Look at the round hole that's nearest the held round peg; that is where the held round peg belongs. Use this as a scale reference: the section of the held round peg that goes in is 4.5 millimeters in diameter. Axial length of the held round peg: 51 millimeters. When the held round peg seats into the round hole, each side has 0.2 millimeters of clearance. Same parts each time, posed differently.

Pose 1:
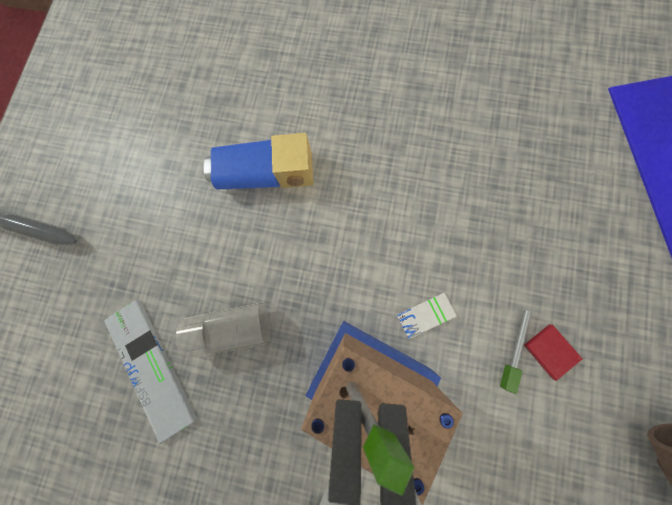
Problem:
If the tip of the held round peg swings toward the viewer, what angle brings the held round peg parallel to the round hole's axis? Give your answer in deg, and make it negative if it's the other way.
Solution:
-5
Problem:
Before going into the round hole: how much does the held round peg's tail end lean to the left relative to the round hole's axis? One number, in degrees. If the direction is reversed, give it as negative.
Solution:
-12
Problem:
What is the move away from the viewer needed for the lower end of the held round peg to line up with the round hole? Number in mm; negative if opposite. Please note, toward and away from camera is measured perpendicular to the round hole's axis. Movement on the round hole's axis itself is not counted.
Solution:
2.8
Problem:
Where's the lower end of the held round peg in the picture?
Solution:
(351, 387)
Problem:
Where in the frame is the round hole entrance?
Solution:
(344, 392)
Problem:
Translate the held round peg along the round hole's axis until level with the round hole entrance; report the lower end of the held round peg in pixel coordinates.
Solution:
(351, 385)
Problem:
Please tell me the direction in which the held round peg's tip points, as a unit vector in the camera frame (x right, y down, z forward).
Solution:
[-0.15, 0.07, 0.99]
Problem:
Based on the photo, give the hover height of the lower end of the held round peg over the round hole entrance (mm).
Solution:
1.6 mm

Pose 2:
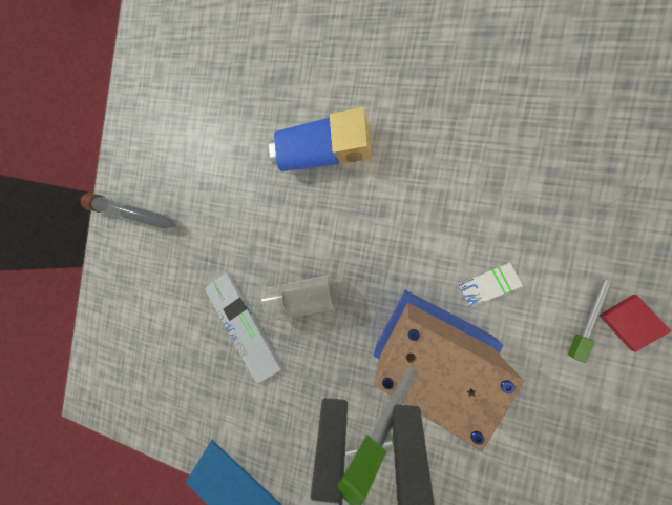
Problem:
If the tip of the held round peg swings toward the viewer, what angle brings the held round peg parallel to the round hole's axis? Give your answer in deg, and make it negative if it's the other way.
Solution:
-15
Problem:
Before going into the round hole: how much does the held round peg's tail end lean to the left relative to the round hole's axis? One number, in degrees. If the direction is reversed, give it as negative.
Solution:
19
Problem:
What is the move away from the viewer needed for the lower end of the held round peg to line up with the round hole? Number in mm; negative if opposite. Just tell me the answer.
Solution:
2.5
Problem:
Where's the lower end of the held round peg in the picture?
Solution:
(411, 372)
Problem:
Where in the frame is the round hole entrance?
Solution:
(411, 357)
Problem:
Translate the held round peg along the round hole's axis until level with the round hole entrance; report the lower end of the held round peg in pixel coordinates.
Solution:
(410, 352)
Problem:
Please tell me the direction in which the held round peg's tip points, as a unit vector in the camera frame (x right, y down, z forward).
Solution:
[0.53, -0.26, 0.81]
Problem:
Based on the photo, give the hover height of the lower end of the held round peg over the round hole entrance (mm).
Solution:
22.7 mm

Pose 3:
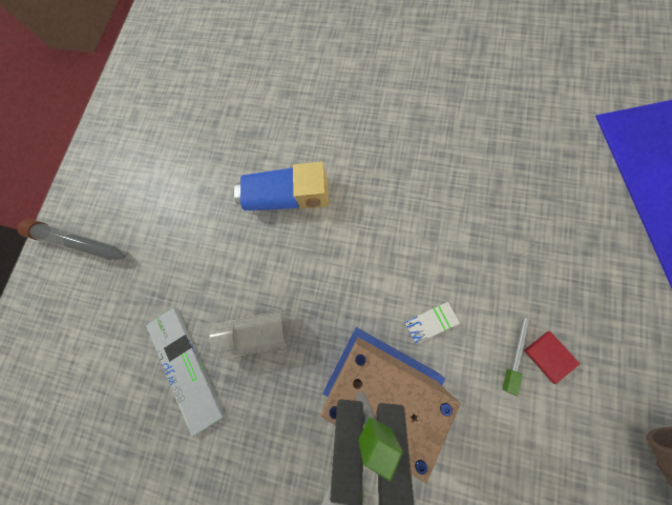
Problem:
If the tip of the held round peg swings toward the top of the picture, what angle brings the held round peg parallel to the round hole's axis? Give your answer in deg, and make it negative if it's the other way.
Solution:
0
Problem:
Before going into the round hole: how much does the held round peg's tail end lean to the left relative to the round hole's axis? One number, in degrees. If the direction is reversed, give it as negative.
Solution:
-6
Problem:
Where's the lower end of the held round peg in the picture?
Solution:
(361, 397)
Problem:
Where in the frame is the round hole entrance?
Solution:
(357, 384)
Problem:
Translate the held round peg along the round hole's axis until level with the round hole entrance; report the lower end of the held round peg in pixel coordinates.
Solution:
(361, 384)
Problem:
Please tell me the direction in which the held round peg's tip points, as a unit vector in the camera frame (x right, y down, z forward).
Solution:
[-0.01, 0.22, 0.97]
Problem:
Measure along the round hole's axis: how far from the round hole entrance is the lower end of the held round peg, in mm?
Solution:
Can't tell exactly when looking along the axis: probably 14 to 31 mm. A look from the side would help.

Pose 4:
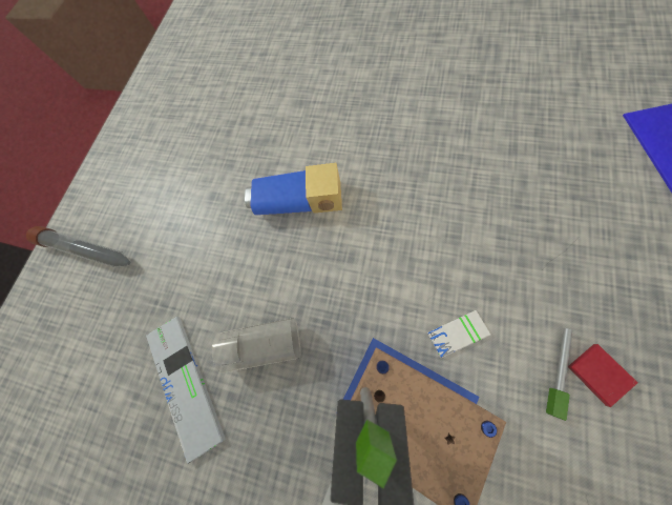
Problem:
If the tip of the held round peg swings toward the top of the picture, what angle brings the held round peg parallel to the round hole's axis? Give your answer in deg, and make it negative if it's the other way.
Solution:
-9
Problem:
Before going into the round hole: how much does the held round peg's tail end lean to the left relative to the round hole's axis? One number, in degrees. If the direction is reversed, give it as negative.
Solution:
-4
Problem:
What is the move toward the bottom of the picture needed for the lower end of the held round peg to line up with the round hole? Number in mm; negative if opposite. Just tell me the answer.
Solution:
1.4
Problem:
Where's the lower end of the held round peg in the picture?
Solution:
(365, 392)
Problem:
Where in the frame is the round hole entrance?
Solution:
(379, 396)
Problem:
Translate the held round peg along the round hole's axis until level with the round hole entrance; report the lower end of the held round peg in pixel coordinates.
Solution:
(365, 392)
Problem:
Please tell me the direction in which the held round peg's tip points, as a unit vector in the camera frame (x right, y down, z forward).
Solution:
[0.05, 0.16, 0.99]
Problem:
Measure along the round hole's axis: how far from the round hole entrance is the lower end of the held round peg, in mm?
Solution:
Can't tell exactly when looking along the axis: probably 0 to 9 mm. A look from the side would help.

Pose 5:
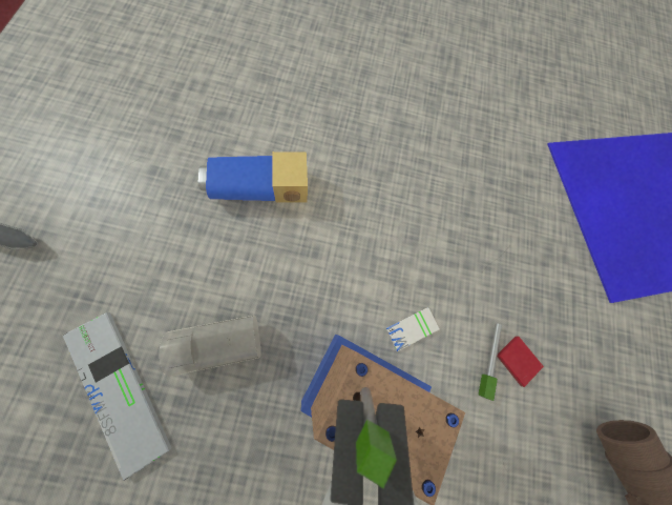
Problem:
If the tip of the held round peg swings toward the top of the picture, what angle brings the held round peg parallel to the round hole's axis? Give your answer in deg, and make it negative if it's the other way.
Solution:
-6
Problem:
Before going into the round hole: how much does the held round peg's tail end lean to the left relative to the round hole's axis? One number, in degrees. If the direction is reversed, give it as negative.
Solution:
10
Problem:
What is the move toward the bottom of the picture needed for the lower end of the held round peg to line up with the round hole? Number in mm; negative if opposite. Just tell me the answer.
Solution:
2.9
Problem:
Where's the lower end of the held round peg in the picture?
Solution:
(365, 392)
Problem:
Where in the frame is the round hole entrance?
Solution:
(358, 397)
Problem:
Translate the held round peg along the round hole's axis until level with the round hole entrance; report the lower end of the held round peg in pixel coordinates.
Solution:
(363, 390)
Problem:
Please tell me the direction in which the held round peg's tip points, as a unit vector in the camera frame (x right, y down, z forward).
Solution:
[0.05, 0.16, 0.99]
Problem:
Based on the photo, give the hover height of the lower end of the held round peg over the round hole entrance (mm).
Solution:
4.9 mm

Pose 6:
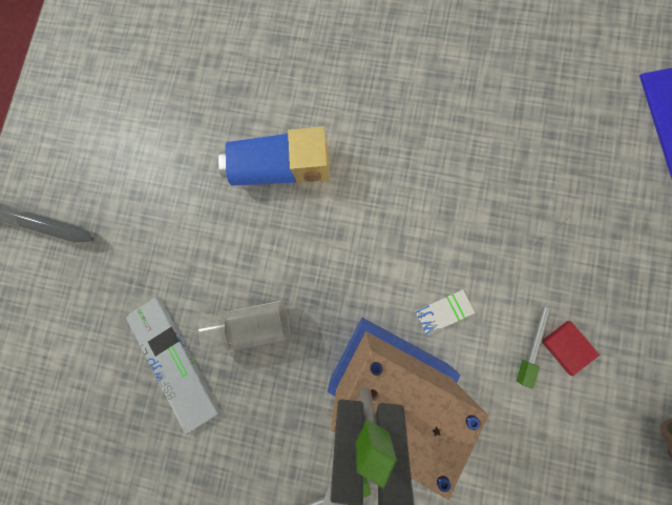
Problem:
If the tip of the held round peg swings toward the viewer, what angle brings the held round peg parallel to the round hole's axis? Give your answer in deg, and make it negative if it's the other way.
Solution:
4
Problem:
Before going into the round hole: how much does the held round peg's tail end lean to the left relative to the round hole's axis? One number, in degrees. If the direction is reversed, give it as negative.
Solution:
-1
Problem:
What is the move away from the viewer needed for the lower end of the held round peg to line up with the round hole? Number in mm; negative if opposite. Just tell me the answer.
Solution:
3.2
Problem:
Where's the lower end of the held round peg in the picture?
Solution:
(365, 392)
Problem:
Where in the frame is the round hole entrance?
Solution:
(372, 395)
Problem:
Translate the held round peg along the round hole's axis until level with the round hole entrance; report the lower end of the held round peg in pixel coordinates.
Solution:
(365, 388)
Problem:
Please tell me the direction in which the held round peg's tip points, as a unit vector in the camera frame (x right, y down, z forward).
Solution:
[0.05, 0.16, 0.99]
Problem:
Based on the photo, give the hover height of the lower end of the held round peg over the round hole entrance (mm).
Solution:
4.8 mm

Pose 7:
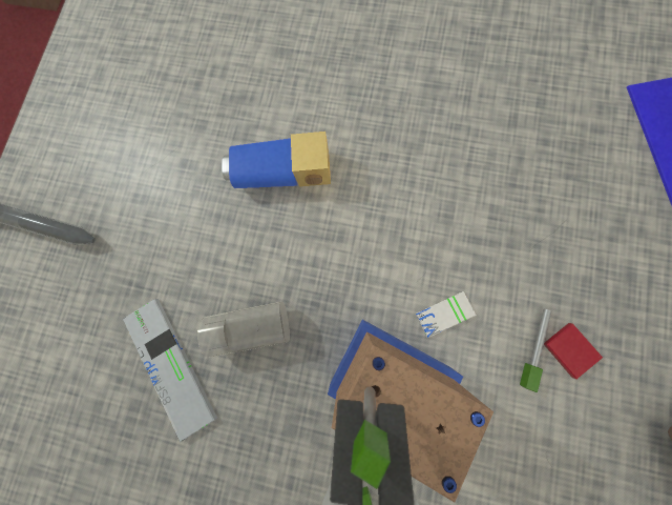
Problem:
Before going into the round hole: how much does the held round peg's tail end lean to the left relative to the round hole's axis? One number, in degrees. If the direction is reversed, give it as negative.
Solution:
4
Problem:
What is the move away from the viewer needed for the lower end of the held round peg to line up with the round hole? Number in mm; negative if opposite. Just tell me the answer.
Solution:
0.7
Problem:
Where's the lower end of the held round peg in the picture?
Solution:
(369, 392)
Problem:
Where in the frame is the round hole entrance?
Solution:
(375, 391)
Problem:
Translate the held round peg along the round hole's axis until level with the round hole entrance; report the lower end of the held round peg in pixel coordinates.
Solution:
(369, 390)
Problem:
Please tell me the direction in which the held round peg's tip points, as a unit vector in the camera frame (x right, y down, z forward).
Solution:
[0.12, 0.15, 0.98]
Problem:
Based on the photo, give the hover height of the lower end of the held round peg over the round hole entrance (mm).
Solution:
2.2 mm

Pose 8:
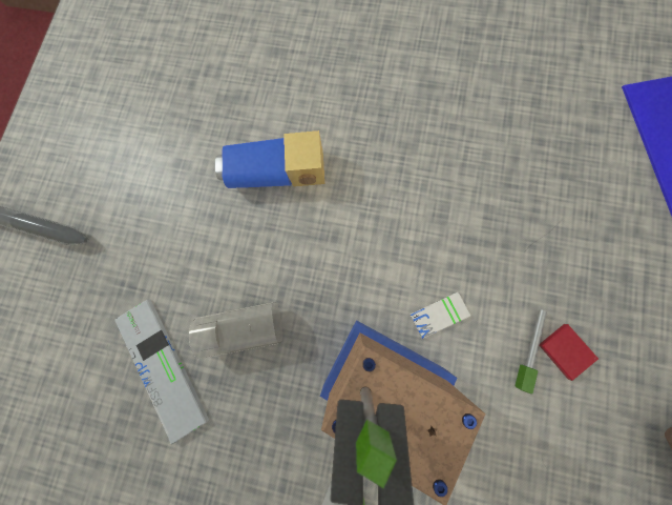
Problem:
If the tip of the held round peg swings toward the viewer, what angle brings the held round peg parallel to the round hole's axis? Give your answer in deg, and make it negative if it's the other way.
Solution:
0
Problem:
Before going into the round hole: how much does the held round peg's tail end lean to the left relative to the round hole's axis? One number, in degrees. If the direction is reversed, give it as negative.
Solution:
0
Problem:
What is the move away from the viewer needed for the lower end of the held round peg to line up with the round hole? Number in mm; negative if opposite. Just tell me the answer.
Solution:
0.0
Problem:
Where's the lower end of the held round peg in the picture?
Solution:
(365, 392)
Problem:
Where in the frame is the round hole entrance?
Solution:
(365, 392)
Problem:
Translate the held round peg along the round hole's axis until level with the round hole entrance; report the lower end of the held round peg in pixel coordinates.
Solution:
(365, 392)
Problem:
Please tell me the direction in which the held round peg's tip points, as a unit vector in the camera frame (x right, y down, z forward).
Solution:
[0.05, 0.16, 0.99]
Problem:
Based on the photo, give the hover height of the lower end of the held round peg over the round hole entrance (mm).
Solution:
0.1 mm
